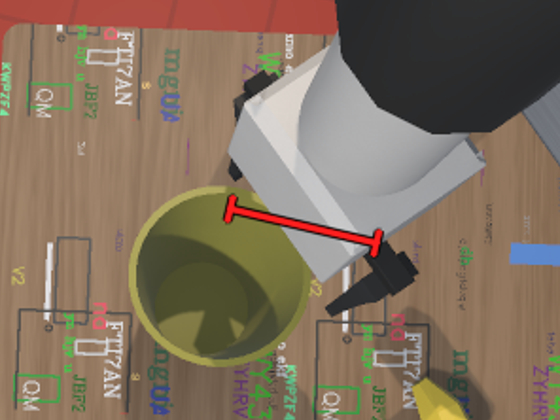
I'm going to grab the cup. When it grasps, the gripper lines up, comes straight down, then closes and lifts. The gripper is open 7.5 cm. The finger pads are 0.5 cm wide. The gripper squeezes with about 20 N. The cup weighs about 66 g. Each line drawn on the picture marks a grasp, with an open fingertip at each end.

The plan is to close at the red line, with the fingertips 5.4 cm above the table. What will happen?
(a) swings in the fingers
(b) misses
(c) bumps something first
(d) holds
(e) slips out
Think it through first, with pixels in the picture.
Open fingertips: [230, 208] and [376, 243]
Way in: a finger hits the cup at [227, 192].
Answer: c
